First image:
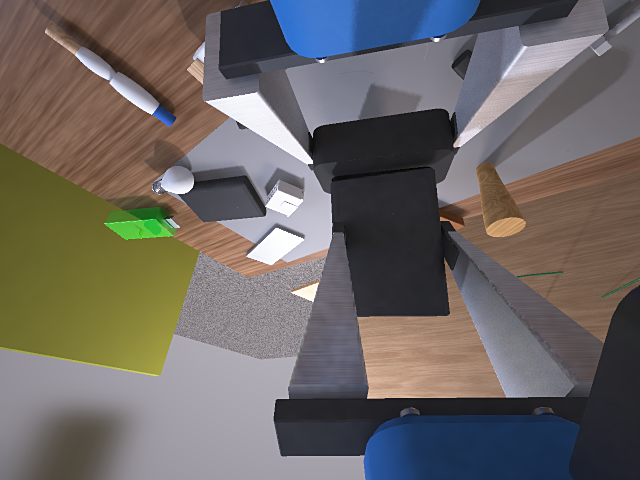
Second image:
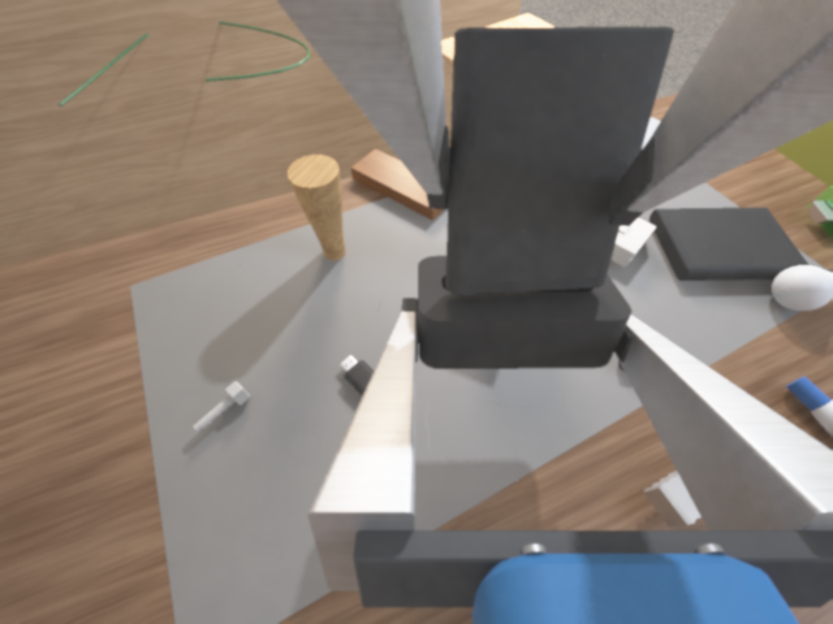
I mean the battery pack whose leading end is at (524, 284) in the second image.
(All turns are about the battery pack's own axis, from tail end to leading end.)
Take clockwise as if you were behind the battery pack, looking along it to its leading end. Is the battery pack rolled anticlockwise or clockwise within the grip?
Anticlockwise
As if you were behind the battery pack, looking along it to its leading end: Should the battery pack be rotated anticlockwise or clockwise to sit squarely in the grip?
Clockwise
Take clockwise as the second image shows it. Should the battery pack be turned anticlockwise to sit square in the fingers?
No
